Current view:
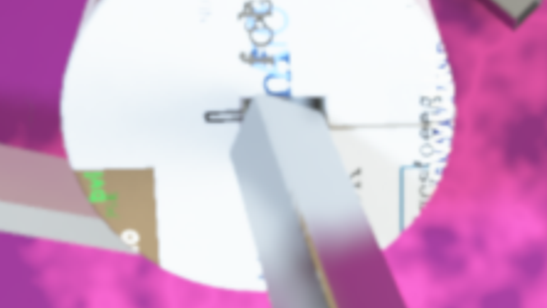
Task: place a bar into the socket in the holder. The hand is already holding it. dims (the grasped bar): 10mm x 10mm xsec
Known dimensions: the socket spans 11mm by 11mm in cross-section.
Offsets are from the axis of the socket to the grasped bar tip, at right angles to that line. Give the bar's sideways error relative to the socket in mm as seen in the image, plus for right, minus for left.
-1.2 mm
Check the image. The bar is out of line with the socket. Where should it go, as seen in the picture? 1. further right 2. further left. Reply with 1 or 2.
1
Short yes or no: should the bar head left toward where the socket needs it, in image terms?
No
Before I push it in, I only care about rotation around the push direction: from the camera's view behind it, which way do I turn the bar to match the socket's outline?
Counterclockwise
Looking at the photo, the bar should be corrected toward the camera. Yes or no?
No
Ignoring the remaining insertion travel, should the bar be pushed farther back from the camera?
Yes.
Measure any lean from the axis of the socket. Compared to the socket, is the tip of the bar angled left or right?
Left.
